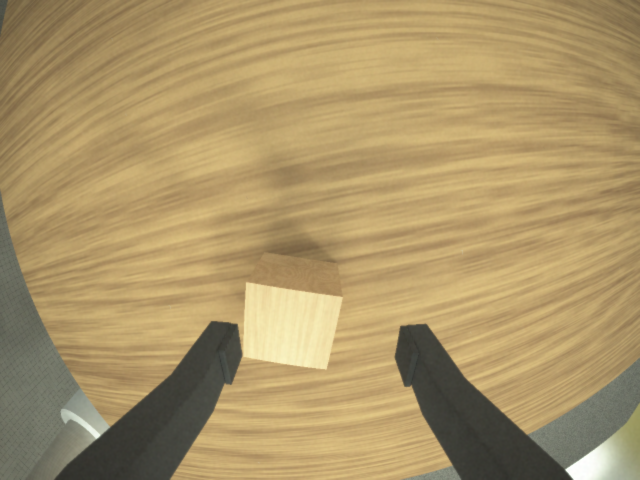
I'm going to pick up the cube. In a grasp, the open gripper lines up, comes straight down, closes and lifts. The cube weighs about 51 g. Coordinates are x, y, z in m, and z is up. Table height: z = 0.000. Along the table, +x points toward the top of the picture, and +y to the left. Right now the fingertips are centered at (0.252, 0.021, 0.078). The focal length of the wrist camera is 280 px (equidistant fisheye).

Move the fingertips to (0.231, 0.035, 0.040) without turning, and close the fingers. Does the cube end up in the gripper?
Yes.
